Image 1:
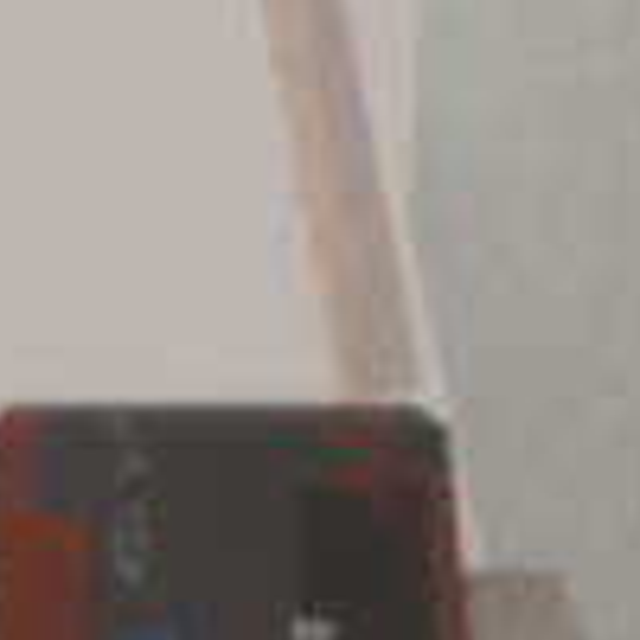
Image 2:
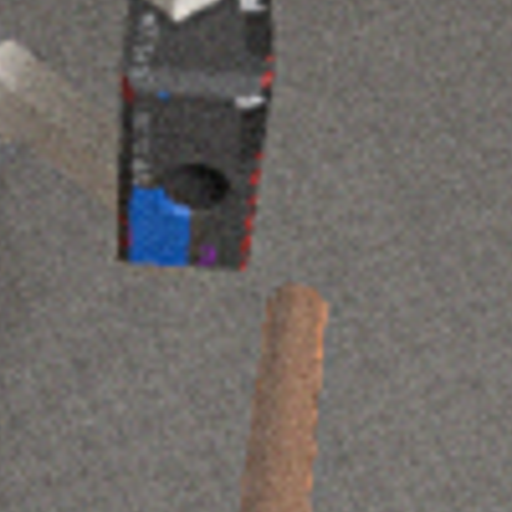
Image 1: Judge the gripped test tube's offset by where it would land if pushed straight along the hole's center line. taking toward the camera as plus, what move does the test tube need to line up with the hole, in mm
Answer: +20 mm
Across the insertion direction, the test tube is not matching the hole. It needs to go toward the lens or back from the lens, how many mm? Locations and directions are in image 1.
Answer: Toward the lens, 20 mm.
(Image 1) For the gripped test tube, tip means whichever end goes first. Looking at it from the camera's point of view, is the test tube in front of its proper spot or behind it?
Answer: behind
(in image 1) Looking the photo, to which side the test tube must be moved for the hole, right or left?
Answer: Left
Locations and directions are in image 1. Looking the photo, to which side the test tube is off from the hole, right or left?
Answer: Right
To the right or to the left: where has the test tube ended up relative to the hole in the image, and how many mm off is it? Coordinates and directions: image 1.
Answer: To the right, 17 mm
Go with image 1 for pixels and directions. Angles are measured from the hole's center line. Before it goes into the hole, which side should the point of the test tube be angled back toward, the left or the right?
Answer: It should be angled back toward the left.
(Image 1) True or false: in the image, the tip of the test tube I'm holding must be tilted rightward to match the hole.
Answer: False
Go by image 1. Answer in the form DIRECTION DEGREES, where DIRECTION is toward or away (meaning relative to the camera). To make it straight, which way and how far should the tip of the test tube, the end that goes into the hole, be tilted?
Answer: toward 7
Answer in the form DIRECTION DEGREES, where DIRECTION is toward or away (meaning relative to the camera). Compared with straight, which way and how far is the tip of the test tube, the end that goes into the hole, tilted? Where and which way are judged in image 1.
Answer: away 7
